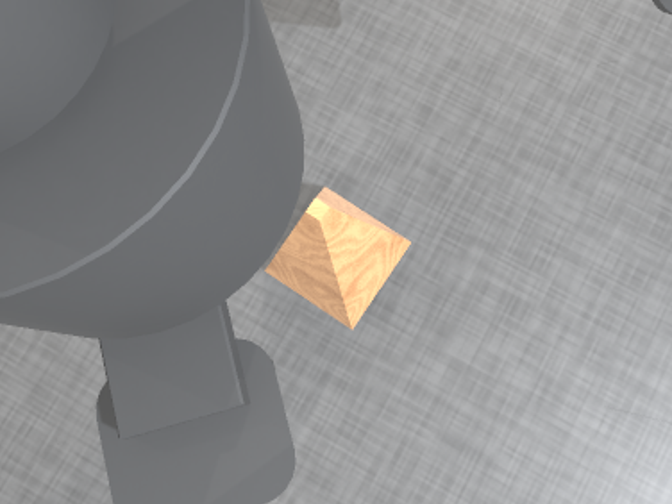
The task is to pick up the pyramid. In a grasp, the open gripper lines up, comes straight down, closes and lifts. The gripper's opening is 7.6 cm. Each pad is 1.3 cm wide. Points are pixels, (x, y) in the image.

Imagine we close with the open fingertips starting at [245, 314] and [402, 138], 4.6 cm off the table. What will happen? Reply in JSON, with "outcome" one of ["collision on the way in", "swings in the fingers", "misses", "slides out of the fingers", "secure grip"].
{"outcome": "secure grip"}
